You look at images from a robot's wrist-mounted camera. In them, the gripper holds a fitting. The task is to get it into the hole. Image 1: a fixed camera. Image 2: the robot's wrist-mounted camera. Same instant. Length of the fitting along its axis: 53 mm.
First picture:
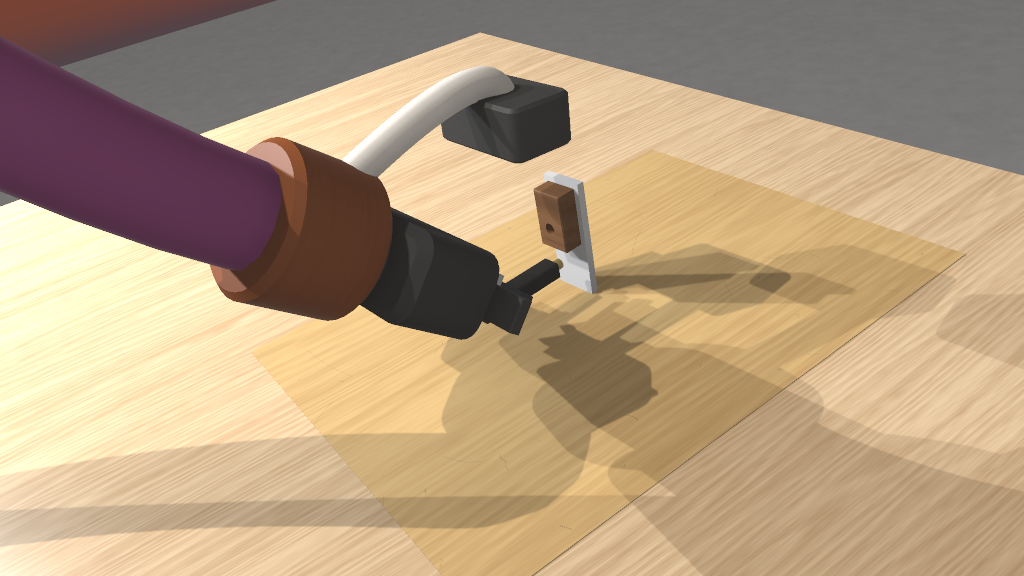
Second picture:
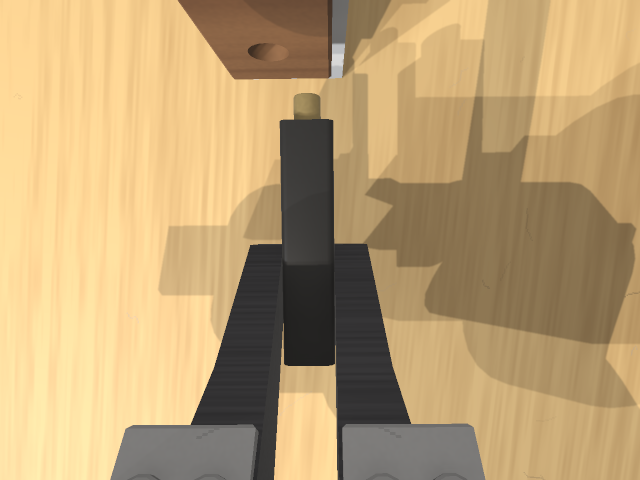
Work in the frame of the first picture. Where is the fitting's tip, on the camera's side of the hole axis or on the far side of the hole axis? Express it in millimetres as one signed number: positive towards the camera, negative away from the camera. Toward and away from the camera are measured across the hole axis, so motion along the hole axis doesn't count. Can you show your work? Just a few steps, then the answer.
The first picture: tip at (560, 263), hole at (550, 229)
The second picture: tip at (307, 97), hole at (268, 52)
Let g be the gap along the axis, d the offset away from the first picture's camera, and s the offset downward in the first picture
s ≈ 17.0 mm
In the first picture it looks 4.4 mm out along the axis: 0.83 g + 0.55 d - 0.01 s = 4.4
In the second picture it looks 7.3 mm across the axis (right is positive): -0.69 d + 0.72 s = 7.3
Solving: g = 0.8 mm, d = 7.2 mm
Answer: -7.2
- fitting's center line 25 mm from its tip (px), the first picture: (523, 286)
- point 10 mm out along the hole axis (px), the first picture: (535, 238)
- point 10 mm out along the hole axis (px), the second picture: (269, 121)
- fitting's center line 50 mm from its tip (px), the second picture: (310, 343)
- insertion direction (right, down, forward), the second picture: [-0.01, -1.00, -0.07]
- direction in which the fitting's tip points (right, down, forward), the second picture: [-0.01, -1.00, -0.07]
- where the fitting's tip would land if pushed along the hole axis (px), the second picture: (306, 92)
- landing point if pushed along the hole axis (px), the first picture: (561, 262)

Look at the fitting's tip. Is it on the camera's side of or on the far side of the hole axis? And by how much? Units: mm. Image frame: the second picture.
far side, 17.2 mm

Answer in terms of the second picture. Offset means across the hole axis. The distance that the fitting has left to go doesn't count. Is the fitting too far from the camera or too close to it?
Too far from the camera, by 17.2 mm.

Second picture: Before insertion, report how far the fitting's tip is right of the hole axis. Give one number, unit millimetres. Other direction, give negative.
6.4
